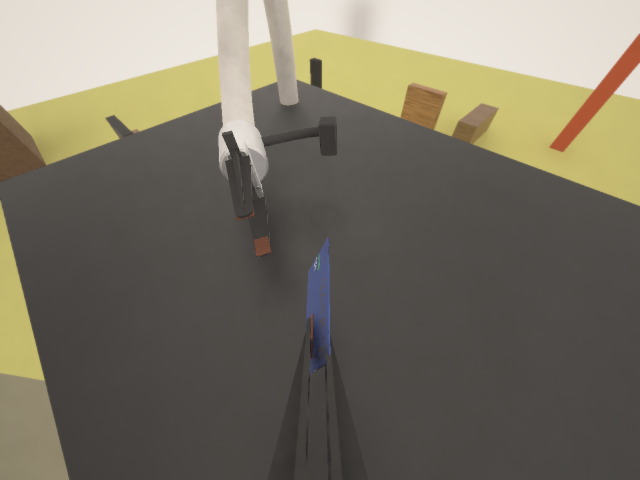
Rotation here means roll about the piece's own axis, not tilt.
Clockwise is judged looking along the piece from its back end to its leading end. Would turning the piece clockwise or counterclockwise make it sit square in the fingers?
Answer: Counterclockwise
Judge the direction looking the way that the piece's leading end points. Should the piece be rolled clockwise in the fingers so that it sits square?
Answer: No
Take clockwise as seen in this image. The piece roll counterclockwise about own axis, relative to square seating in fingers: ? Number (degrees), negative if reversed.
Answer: -17
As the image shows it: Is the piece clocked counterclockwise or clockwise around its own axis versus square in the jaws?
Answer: Clockwise
